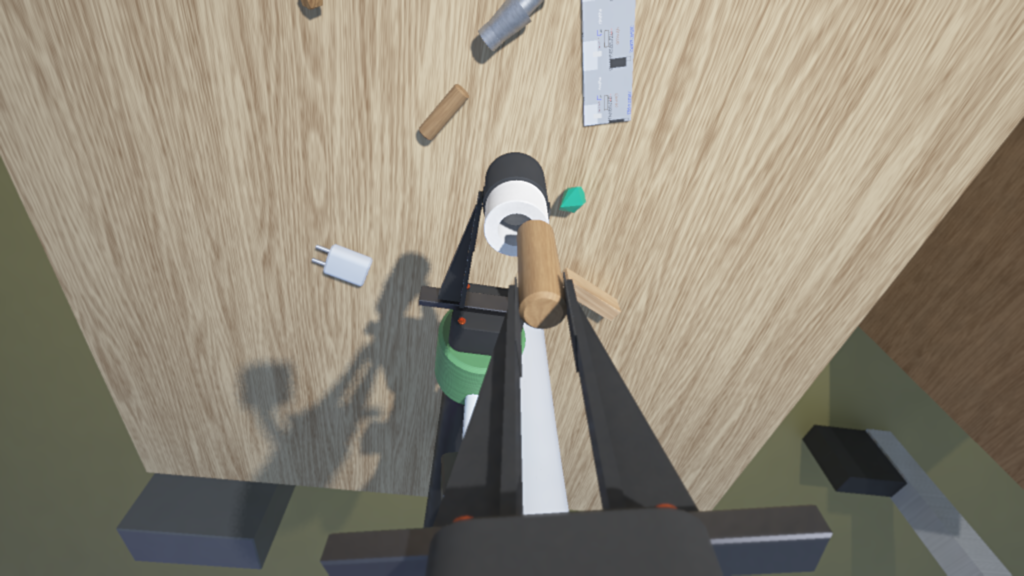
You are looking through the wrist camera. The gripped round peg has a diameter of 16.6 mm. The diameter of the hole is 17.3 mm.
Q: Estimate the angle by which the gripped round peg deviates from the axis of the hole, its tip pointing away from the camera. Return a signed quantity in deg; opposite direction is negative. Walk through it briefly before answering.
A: Tip at (535, 234)
50 mm back along its center line: (542, 303)
If it were straight, that would be at (542, 308)
The difference has a component of 4.8 px nearer to the camera
At about 2.14 px/mm, that's 4.8 / 2.14 = 2.2 mm
Its rear end leans asin(2.2 / 50) = 3° that way, so its tip points further from the camera
Answer: 3
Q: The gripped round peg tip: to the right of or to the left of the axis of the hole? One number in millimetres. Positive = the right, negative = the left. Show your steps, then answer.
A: Tip at (535, 234), hole at (516, 230)
Gap along the axis ≈ 5.0 mm
Pushed straight in, it lands at (534, 228)
Its miss has a component of 18.2 px to the right
Scale that way ≈ 2.21 px/mm
Offset = 18.2 / 2.21 = 8.2 mm
Answer: 8.2
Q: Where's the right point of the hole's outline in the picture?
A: (535, 228)
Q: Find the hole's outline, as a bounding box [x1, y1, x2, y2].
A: [497, 213, 535, 246]
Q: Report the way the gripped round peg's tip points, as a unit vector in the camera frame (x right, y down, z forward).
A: [0.00, -0.57, 0.82]
